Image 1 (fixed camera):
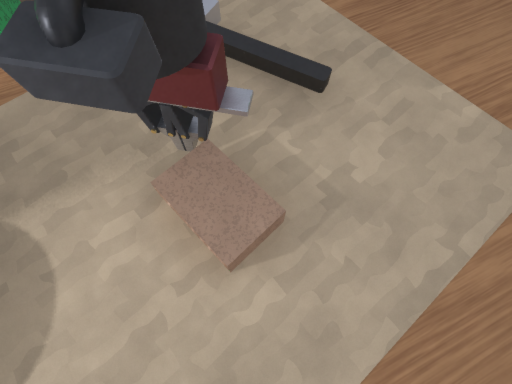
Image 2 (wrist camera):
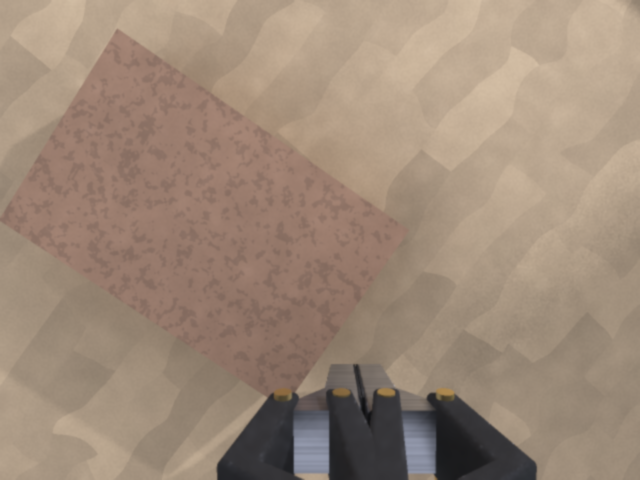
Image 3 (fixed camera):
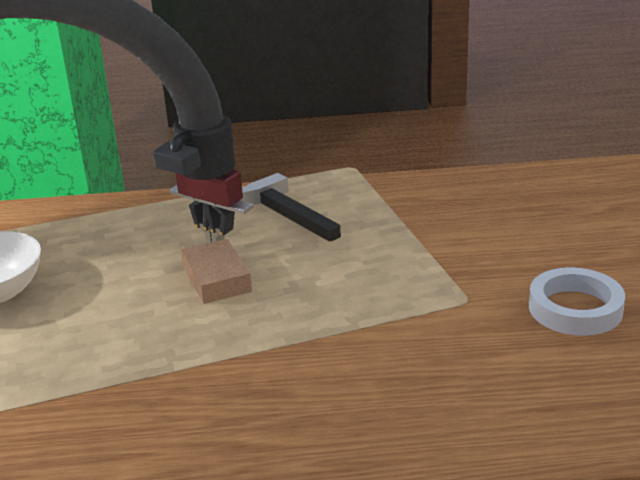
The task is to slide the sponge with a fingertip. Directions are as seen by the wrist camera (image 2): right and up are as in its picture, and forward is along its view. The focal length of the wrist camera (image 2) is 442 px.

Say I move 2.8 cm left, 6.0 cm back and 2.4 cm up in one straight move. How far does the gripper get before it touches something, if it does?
About 0.9 cm

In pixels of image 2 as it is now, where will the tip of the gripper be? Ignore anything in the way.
(230, 366)

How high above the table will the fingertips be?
6.9 cm

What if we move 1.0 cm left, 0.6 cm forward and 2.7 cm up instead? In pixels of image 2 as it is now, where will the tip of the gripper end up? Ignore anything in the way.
(323, 301)

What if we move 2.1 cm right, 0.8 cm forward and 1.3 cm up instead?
(416, 343)

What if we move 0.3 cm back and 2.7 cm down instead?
(356, 476)
